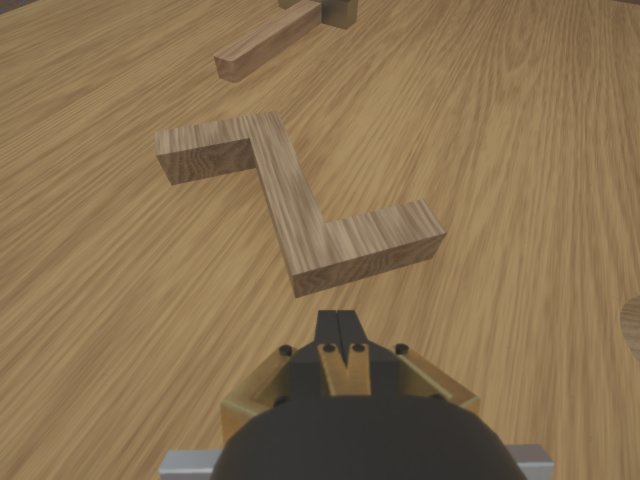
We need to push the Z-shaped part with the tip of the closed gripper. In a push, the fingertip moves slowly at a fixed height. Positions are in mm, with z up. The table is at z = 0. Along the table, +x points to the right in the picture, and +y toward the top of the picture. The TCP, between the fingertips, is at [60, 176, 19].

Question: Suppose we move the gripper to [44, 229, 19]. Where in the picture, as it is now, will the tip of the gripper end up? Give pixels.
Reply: [304, 235]

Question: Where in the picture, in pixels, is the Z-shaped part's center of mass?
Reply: [285, 191]

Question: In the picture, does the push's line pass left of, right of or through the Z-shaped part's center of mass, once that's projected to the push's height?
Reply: Through it

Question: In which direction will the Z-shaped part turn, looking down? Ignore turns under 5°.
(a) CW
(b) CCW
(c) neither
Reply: c

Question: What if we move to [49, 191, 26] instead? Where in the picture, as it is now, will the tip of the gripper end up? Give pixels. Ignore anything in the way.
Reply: [312, 290]

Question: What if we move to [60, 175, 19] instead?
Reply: [336, 329]
